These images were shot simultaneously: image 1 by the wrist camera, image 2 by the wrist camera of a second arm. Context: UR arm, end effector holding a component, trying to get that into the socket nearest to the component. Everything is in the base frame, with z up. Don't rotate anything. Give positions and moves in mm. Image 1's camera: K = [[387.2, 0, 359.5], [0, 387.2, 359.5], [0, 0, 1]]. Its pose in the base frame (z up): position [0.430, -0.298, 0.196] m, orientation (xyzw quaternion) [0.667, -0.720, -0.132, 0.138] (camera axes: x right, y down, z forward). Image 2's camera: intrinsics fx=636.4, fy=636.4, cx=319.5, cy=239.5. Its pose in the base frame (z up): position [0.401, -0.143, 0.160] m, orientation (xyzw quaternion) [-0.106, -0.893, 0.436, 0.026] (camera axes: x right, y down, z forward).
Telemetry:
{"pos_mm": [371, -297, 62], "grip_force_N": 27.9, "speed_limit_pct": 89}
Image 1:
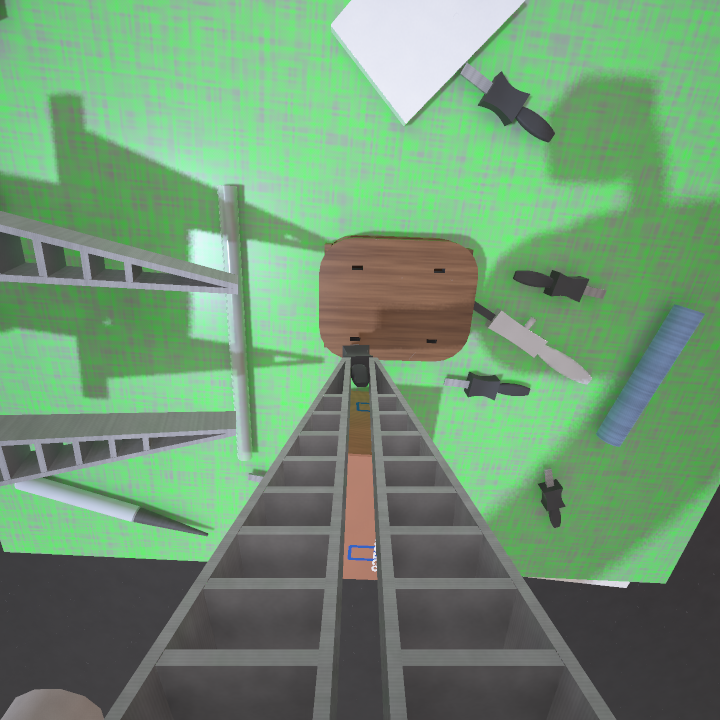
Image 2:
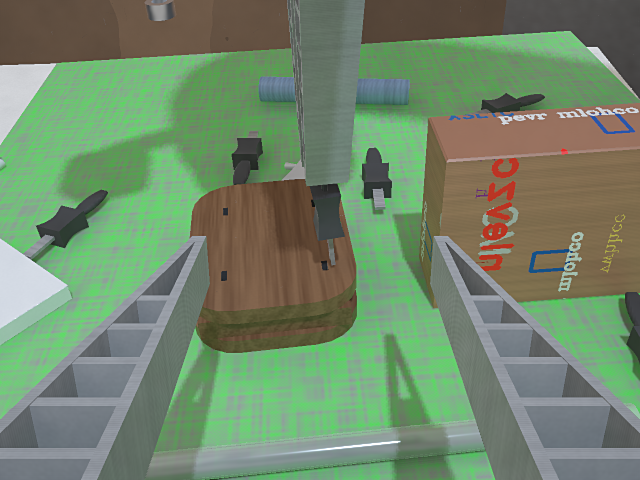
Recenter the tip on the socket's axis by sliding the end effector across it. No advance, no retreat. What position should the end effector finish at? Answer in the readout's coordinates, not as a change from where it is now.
[374, -298, 62]

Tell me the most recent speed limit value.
89%
